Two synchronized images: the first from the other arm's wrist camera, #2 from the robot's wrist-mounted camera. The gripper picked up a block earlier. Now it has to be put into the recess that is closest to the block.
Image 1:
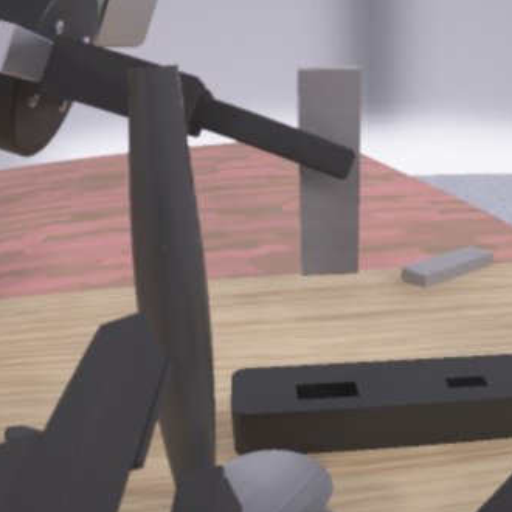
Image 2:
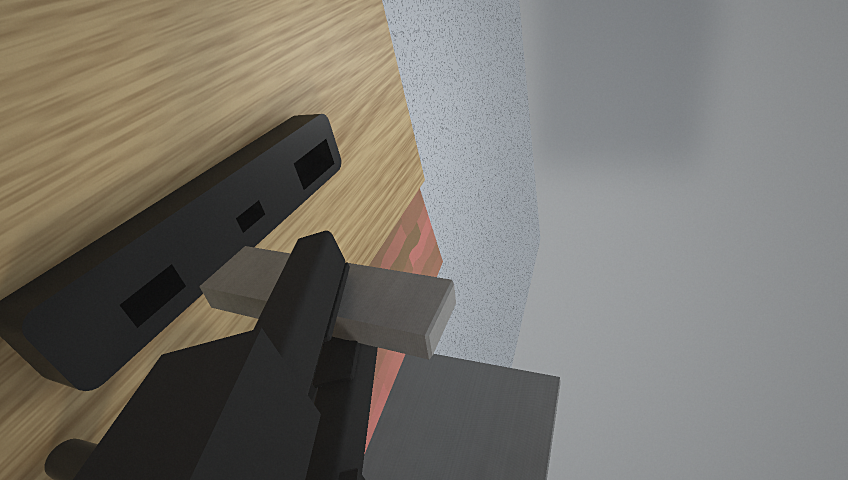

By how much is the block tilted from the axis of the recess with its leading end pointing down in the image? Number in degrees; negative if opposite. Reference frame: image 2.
-3
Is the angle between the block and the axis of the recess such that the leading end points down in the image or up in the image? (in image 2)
Up
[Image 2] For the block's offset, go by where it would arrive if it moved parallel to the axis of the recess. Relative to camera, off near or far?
Near
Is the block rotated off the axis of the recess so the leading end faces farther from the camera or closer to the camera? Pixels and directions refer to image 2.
Closer
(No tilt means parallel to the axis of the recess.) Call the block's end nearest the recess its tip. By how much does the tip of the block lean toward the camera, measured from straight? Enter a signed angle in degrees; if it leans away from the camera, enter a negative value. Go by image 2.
3°
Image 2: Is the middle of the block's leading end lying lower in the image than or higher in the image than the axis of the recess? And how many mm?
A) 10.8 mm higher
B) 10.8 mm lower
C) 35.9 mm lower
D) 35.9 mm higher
A
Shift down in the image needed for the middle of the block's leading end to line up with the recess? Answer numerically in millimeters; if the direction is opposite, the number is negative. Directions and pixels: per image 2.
10.8
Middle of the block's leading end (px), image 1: [328, 270]
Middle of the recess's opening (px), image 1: [327, 390]
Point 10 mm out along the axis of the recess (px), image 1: [327, 367]
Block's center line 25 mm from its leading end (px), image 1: [328, 208]
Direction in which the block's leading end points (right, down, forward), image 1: [0.02, 0.86, 0.51]
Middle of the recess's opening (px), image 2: [155, 295]
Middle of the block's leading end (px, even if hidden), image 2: [227, 275]
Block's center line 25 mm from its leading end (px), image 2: [287, 287]
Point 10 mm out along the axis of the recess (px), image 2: [172, 298]
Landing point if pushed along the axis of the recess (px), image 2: [140, 263]
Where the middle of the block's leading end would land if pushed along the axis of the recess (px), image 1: [328, 373]
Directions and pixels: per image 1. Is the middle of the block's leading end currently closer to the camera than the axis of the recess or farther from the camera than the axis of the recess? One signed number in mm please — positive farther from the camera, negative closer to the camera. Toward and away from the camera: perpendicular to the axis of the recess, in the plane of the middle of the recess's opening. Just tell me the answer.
14.0
